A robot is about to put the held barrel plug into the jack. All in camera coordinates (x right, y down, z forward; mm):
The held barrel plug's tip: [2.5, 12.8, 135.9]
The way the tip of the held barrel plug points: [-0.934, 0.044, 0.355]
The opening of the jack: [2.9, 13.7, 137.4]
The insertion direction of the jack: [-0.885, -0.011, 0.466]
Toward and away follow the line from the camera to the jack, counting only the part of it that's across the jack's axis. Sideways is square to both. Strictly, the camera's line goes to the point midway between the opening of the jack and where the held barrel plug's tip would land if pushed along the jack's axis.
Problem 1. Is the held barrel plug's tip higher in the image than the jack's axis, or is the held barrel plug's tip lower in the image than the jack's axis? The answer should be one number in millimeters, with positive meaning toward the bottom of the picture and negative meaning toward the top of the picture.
-0.7
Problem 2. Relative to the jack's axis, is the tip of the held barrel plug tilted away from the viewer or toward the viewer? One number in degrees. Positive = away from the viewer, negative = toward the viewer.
-7
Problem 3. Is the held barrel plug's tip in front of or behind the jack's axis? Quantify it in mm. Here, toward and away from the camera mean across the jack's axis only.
1.6 mm in front
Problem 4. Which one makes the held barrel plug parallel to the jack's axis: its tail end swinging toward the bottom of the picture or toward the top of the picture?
down
